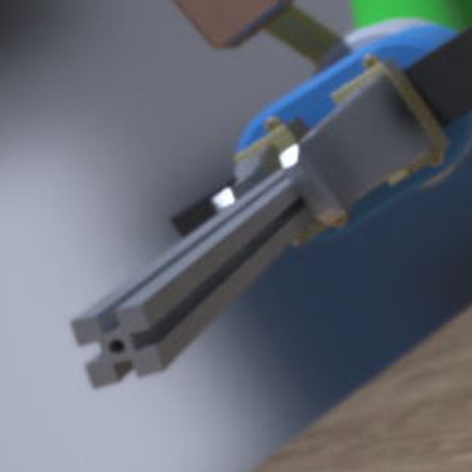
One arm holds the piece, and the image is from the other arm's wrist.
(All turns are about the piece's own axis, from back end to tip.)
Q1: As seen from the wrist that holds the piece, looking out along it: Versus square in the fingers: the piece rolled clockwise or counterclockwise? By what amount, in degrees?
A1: 18 degrees counterclockwise

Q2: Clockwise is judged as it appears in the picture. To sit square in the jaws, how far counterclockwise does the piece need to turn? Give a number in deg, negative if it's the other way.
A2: 18

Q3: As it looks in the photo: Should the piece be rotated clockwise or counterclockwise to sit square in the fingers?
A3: Counterclockwise
